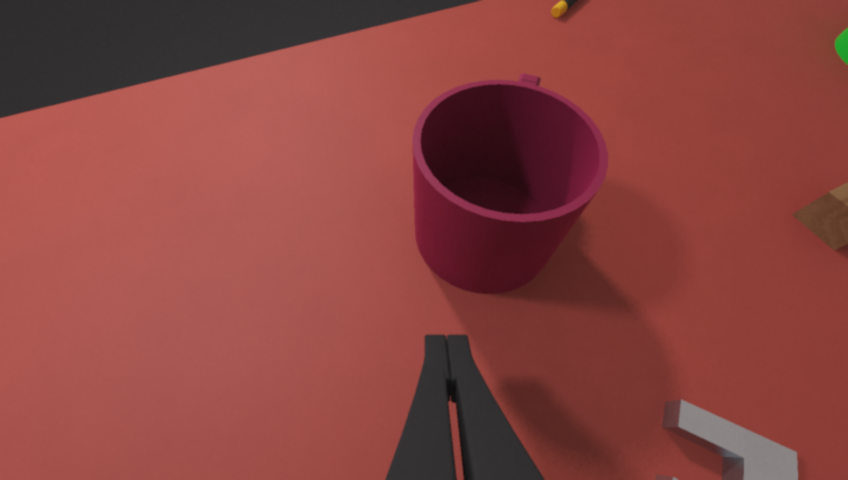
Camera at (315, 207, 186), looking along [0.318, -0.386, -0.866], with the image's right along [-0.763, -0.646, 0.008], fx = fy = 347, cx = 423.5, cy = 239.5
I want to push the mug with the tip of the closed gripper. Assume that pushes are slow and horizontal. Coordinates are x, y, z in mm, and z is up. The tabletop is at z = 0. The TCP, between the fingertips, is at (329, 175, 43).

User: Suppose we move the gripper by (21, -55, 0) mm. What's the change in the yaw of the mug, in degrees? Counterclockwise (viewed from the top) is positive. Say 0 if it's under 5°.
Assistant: 0
